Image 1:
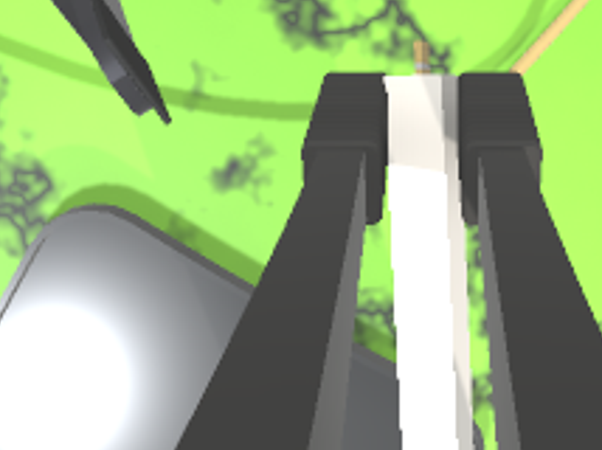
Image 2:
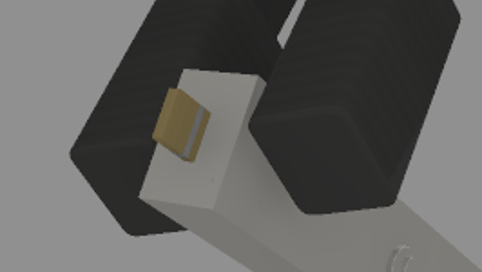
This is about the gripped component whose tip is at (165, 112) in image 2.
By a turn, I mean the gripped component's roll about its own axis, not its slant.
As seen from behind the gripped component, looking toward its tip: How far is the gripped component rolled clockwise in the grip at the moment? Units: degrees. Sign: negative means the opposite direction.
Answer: -13
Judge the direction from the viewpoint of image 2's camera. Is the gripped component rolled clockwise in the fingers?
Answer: Yes
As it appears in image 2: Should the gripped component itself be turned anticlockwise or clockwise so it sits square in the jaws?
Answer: Anticlockwise
